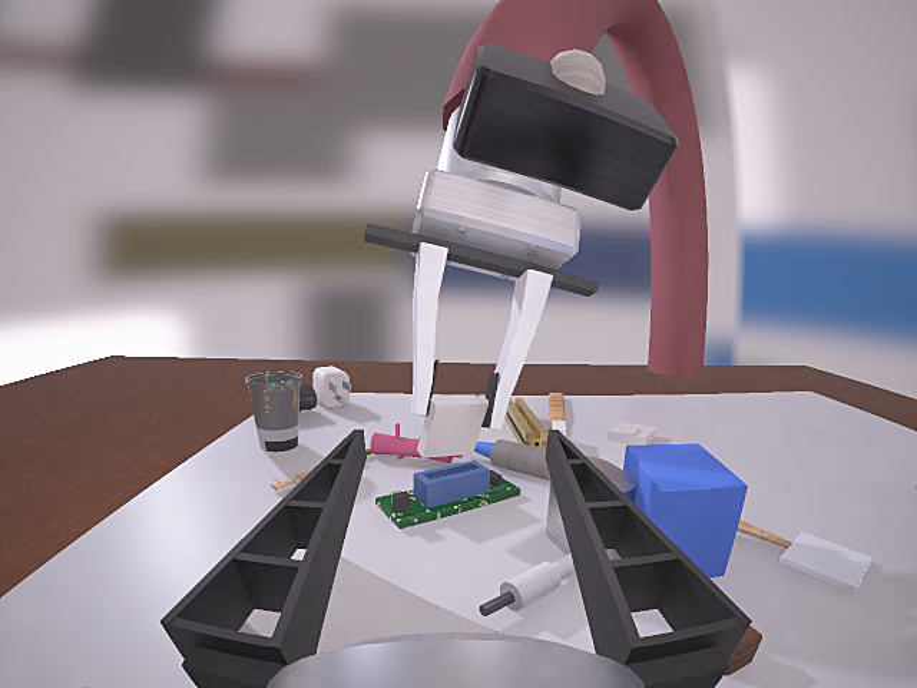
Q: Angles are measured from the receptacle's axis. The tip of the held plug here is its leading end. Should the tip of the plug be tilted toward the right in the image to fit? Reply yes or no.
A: yes

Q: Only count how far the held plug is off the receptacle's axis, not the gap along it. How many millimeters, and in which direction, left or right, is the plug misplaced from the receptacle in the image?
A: 3.5 mm, left

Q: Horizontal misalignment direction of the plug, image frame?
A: left

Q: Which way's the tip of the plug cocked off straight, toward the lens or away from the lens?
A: Away

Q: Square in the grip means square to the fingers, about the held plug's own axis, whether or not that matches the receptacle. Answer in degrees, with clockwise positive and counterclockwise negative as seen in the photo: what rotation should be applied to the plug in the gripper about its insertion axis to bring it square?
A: +24°
